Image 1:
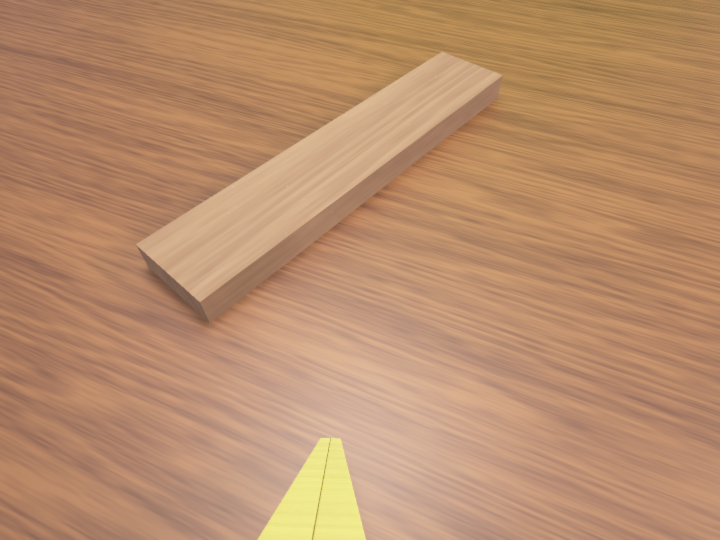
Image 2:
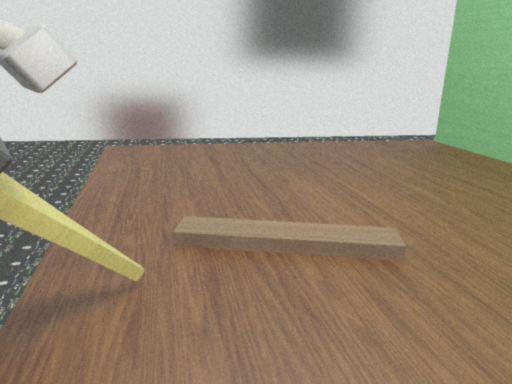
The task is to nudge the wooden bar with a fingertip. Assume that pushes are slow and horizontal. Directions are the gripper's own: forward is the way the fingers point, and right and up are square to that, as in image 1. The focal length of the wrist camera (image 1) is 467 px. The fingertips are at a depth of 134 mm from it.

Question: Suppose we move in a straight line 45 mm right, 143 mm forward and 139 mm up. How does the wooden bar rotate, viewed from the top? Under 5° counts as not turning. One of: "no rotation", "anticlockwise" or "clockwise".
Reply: anticlockwise
